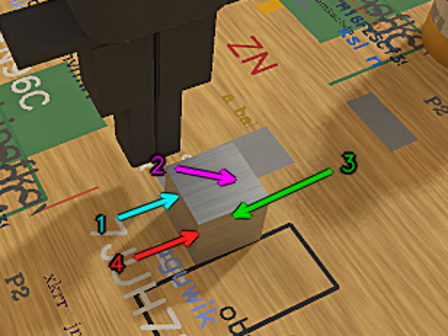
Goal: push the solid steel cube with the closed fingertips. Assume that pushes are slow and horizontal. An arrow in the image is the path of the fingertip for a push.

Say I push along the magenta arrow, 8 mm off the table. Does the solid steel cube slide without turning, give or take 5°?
No.
